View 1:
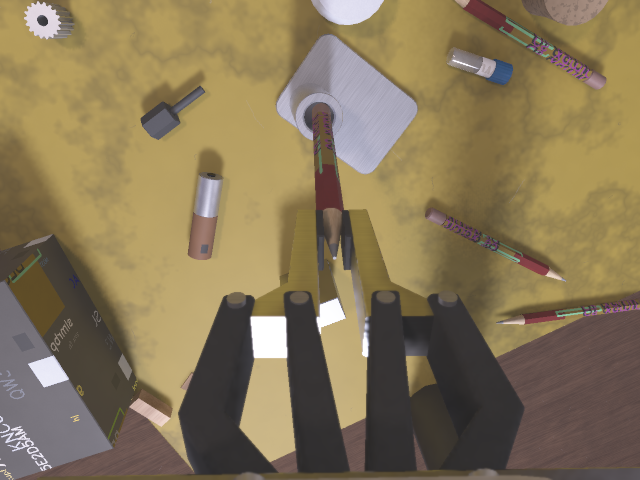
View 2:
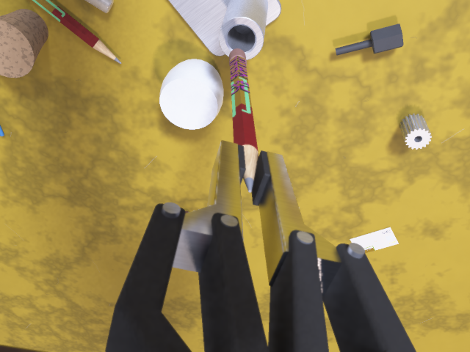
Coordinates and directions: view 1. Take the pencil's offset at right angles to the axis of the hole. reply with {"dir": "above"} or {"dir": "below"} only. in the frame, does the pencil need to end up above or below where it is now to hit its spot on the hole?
{"dir": "below"}
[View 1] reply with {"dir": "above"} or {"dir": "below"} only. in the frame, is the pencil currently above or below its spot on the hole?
{"dir": "above"}
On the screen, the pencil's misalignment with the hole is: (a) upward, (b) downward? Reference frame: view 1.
(a) upward
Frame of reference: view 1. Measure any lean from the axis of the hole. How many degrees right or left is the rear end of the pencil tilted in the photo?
5° left.
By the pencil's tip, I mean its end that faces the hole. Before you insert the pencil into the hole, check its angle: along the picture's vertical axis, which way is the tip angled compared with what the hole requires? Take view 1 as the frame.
Up
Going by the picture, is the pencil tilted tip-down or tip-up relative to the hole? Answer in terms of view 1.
tip-up
